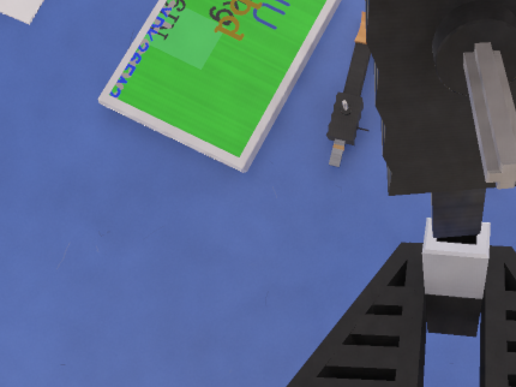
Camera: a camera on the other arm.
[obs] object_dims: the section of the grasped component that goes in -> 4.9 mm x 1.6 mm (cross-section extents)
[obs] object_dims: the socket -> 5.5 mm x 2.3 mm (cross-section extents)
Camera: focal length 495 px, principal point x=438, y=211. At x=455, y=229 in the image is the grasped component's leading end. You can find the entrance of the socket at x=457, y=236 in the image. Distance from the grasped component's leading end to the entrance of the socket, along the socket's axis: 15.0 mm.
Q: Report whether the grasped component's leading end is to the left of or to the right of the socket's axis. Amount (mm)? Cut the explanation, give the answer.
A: 0.2 mm left
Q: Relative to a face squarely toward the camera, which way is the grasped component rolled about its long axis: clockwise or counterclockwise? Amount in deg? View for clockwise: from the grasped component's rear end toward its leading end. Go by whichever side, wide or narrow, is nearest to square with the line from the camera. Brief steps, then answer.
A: Across its leading end, its midline runs from x=432, y=231 to x=479, y=227
Square to the camera, that would run from x=432, y=228 to x=479, y=231
So it's rolled about 9° counterclockwise
So: 9° counterclockwise
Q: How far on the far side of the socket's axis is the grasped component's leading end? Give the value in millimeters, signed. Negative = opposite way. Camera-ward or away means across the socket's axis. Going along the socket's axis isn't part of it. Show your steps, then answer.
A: Leading end at x=455, y=229, socket at x=457, y=236
Gap along the axis ≈ 15.0 mm
Pushed straight in, it lands at x=453, y=292
Its miss has a component of 56.7 px to the near side
Scale that way ≈ 6.68 px/mm
Offset = 56.7 / 6.68 = 8.5 mm
So: -8.5
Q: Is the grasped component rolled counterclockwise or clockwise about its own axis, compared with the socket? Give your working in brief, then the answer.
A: Across its leading end, its midline runs from x=432, y=231 to x=479, y=227
Matched to the socket, that would run from x=432, y=227 to x=479, y=231
So it's rolled about 11° counterclockwise
So: counterclockwise
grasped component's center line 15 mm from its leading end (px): x=461, y=125
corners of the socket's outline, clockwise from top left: x=437, y=227, x=477, y=230, x=476, y=244, x=436, y=241
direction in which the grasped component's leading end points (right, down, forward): [0.00, 0.57, 0.82]
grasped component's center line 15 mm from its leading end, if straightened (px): x=459, y=126
